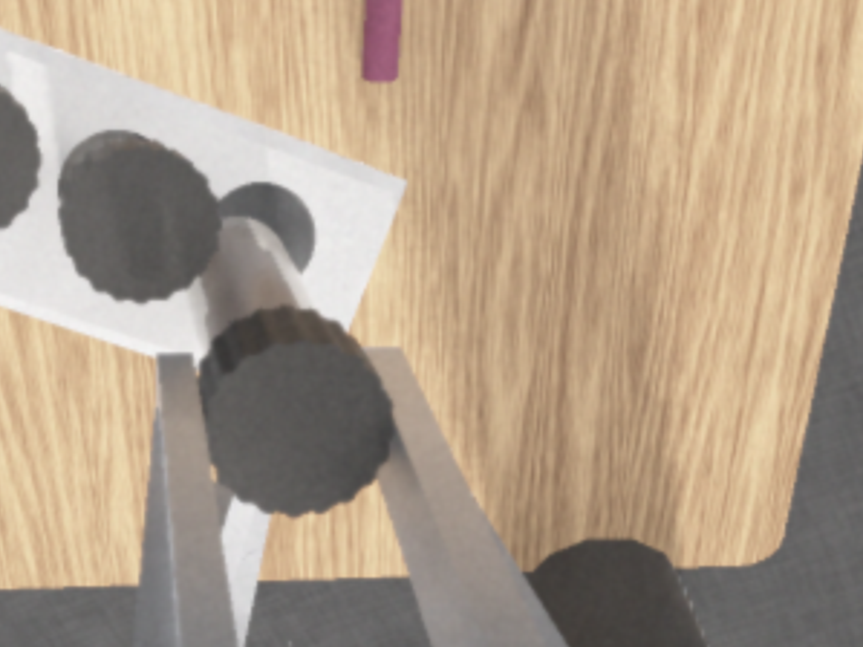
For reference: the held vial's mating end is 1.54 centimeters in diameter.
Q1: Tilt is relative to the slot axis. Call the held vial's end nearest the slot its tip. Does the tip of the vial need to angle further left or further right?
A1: Further left
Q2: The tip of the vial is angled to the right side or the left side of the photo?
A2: It is angled to the right side.
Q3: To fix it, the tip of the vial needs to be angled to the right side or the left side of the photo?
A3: It needs to be angled to the left side.
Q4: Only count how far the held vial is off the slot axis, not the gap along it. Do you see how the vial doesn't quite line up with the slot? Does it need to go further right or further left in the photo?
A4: It needs to go further right.
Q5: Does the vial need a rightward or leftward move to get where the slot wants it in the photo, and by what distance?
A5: Rightward, 4 mm
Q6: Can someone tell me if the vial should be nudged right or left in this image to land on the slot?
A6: It should be nudged right.
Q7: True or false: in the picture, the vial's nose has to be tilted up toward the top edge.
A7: False
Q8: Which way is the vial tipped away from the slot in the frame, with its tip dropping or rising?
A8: rising
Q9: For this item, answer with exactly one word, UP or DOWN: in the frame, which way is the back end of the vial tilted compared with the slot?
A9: DOWN
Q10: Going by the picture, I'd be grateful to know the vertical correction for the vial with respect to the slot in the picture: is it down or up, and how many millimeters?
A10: Up, 3 mm
